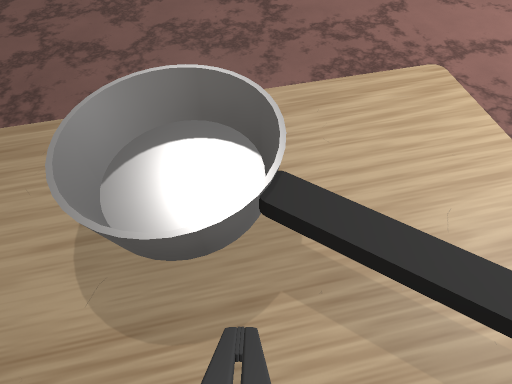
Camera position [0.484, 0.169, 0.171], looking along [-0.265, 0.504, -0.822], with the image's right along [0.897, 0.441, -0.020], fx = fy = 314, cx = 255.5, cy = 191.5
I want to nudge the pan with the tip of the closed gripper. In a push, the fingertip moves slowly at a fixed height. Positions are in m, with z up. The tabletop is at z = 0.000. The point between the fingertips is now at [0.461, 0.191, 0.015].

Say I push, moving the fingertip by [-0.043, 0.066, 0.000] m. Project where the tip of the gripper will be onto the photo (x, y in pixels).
[228, 191]

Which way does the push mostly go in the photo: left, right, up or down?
up

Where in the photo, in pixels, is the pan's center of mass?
[193, 171]

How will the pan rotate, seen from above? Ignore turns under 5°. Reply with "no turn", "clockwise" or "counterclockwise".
counterclockwise

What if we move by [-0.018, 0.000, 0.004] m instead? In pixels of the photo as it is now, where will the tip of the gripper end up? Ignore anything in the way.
[206, 310]

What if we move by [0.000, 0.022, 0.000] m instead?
[261, 288]

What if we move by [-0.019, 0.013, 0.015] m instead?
[216, 276]

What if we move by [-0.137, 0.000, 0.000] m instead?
[32, 219]

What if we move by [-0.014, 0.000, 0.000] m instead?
[214, 316]
